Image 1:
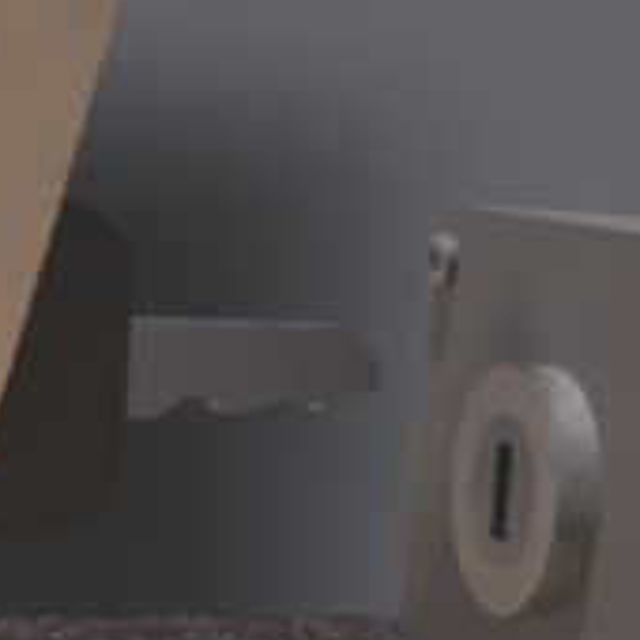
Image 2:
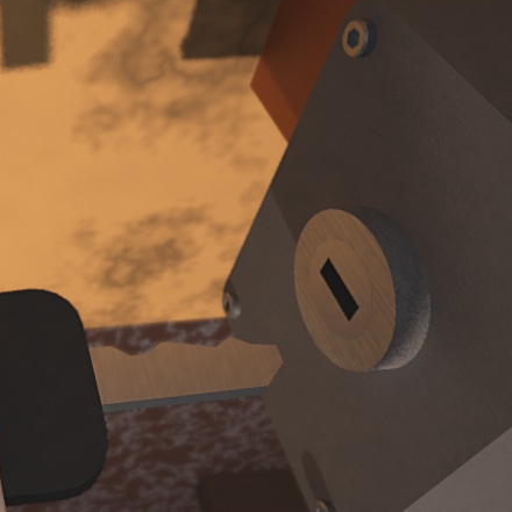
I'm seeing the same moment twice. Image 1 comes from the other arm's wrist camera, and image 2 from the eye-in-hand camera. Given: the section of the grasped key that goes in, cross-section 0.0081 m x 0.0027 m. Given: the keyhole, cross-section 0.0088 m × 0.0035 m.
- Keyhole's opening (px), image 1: (501, 491)
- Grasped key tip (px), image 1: (372, 373)
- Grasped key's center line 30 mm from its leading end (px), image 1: (47, 367)
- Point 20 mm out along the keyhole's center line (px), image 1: (294, 487)
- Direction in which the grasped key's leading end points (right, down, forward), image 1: [0.87, -0.08, 0.49]
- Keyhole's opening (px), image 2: (338, 288)
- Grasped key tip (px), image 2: (276, 358)
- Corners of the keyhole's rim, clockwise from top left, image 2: (328, 256), (359, 307), (349, 322), (319, 271)
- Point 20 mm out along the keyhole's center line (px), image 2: (198, 299)
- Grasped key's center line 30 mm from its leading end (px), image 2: (44, 385)
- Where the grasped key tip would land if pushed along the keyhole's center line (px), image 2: (376, 350)
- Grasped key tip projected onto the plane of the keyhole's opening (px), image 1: (510, 378)
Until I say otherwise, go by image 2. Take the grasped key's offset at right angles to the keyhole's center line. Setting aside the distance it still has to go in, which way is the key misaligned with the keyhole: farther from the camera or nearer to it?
Nearer
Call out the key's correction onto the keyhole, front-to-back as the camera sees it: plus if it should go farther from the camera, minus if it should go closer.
+5.4 mm
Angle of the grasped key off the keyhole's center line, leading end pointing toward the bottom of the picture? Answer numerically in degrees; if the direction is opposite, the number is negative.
-2
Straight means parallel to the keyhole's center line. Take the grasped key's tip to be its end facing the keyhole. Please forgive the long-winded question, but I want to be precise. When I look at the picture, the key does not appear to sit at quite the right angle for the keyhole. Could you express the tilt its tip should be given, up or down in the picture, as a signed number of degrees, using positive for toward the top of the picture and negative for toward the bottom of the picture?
-2°
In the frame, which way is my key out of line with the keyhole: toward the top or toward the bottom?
bottom
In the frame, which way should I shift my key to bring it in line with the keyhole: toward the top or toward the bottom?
top
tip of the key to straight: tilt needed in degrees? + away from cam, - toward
+5°
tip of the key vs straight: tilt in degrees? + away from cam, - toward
-5°
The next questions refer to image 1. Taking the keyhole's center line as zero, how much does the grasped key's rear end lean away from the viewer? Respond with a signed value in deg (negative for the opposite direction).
-5
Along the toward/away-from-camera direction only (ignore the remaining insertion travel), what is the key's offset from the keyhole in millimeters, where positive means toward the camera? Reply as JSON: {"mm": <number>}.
{"mm": 1.1}
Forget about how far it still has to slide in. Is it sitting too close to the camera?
Yes
